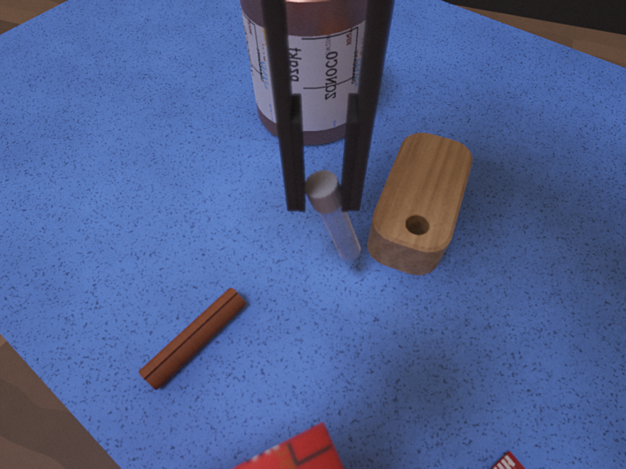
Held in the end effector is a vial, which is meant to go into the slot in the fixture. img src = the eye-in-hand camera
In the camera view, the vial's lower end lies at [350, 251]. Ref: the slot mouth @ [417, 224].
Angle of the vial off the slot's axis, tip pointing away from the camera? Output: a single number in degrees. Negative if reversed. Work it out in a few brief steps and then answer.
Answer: Tip at [350, 251]
30 mm back along its center line: [332, 210]
If it were straight, that would be at [356, 207]
The difference has a component of 7.0 px nearer to the camera
At about 2.47 px/mm, that's 7.0 / 2.47 = 2.8 mm
Its tail end leans asin(2.8 / 30) = 5° that way, so its tip points further from the camera
Answer: +5

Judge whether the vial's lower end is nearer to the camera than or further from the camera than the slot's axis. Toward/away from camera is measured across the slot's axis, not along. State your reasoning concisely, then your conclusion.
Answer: Tip at [350, 251], slot at [417, 224]
Gap along the axis ≈ 2.8 mm
Pushed straight in, it lands at [350, 255]
Its miss has a component of 46.5 px nearer to the camera
Scale that way ≈ 2.06 px/mm
Offset = 46.5 / 2.06 = 22.6 mm
Answer: Nearer

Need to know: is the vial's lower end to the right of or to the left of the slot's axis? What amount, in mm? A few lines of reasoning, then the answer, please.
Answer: Tip at [350, 251], slot at [417, 224]
Gap along the axis ≈ 2.8 mm
Pushed straight in, it lands at [350, 255]
Its miss has a component of 57.3 px to the left
Scale that way ≈ 2.47 px/mm
Offset = 57.3 / 2.47 = 23.2 mm
Answer: Left, 23.2 mm

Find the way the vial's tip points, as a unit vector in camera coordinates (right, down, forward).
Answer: [0.28, 0.49, 0.82]

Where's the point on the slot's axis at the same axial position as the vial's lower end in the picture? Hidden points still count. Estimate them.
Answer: [418, 220]
